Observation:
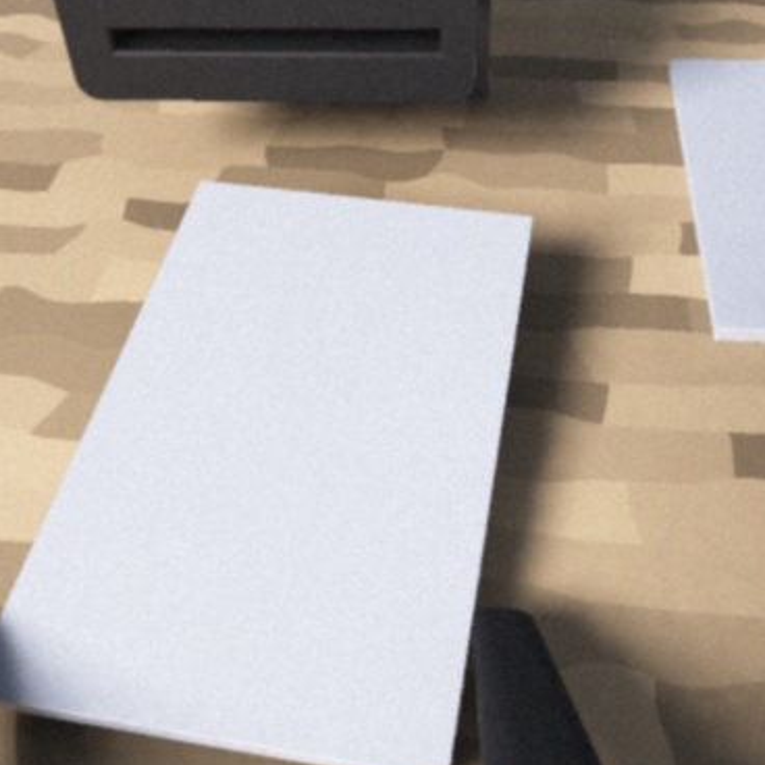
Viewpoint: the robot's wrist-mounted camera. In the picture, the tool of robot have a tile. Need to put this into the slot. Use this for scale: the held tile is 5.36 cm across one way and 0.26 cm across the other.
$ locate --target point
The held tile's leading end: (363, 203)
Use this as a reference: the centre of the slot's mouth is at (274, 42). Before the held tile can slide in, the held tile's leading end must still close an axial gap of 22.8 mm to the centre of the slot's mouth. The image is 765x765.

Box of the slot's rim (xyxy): [109, 29, 441, 54]
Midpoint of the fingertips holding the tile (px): (234, 622)
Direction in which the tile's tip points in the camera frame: [0.17, -0.75, 0.64]
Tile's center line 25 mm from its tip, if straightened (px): (345, 307)
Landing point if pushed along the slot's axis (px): (377, 127)
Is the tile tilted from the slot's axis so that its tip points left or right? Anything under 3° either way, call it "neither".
Right
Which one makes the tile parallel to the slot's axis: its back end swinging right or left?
Right
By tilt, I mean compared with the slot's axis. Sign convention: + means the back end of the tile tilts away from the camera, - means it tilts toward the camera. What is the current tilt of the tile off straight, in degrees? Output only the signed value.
+8.7
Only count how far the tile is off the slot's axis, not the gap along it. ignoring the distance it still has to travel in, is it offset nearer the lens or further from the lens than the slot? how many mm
further from the lens, 10.6 mm
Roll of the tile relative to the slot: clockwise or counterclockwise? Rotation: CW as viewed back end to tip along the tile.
Clockwise
